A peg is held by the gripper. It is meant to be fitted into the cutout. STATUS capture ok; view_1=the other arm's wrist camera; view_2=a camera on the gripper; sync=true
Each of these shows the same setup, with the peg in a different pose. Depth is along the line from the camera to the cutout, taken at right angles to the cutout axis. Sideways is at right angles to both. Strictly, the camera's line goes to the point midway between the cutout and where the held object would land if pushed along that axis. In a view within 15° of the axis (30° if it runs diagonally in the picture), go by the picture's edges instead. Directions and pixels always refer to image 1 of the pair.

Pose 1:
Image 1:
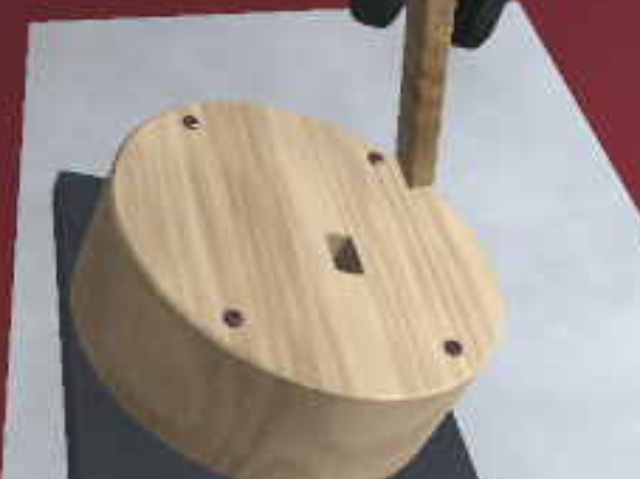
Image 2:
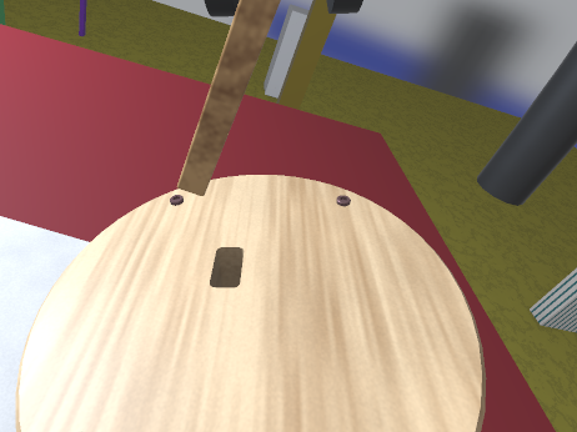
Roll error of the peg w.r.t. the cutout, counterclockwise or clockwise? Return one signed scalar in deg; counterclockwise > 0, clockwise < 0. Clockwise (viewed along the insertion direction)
0

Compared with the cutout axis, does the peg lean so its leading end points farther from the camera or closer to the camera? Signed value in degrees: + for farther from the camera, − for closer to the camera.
+15

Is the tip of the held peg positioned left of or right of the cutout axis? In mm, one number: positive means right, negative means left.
+4

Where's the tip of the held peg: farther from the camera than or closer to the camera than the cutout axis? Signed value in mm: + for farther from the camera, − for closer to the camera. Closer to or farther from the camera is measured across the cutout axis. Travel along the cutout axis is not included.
+3

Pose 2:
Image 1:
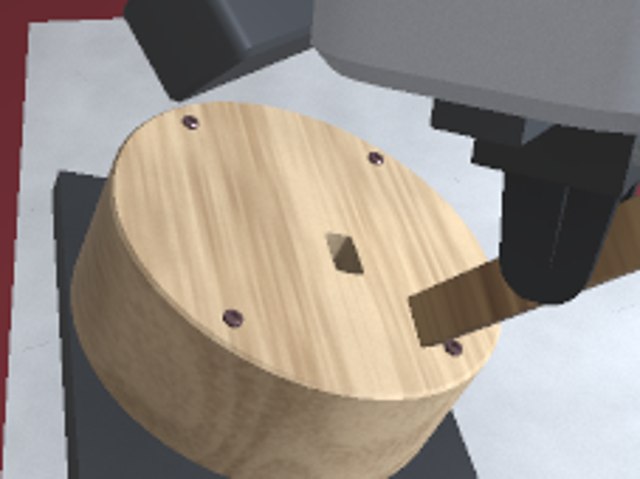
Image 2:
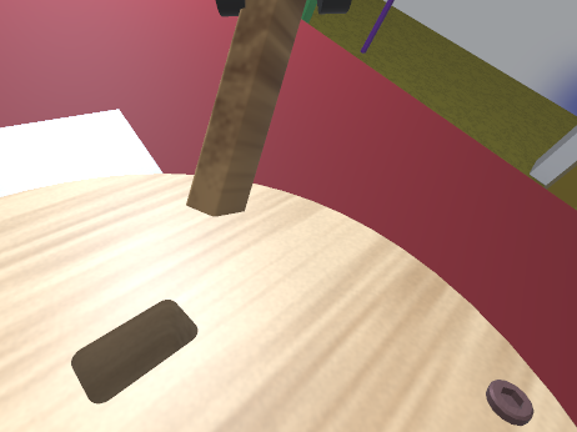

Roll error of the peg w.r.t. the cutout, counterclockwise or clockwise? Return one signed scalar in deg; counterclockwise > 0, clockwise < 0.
+17

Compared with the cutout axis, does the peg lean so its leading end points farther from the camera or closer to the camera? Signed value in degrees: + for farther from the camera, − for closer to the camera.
+16

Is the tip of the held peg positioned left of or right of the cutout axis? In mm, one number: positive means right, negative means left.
+25

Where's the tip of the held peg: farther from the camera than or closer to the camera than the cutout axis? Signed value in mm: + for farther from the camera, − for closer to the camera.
-11
